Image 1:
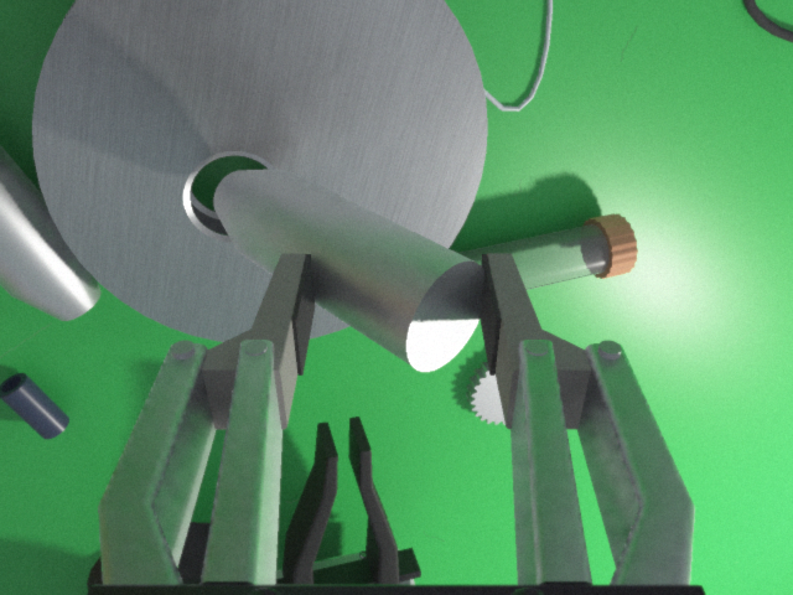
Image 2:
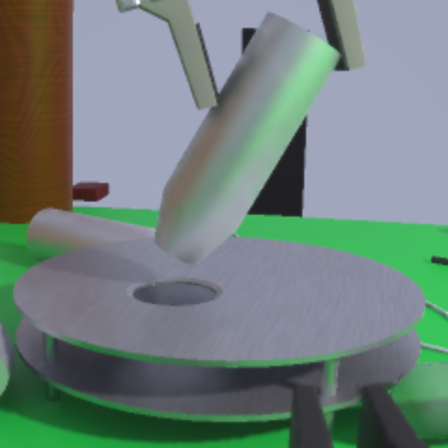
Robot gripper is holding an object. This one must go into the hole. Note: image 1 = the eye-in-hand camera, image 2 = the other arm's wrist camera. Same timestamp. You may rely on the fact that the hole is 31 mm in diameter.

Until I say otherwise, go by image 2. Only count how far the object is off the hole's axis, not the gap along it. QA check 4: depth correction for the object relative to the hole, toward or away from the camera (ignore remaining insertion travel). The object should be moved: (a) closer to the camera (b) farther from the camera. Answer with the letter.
a

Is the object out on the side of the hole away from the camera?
Yes

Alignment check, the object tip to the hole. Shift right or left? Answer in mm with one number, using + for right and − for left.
-0.1

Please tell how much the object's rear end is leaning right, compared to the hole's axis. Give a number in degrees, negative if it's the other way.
29

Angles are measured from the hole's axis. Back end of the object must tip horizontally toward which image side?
Left
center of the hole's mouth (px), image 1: (235, 198)
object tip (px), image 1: (237, 197)
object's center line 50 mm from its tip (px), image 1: (339, 254)
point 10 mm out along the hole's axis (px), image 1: (238, 211)
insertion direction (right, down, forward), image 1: [-0.29, -0.55, 0.79]
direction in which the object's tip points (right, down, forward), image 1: [-0.71, -0.41, 0.56]
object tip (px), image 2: (175, 251)
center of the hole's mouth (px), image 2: (174, 290)
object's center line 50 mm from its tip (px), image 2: (245, 133)
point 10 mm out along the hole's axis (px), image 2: (174, 264)
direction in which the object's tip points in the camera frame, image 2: [-0.51, 0.84, 0.18]
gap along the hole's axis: 12.9 mm
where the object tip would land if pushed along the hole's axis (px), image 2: (174, 285)
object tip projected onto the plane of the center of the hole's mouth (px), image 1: (234, 181)
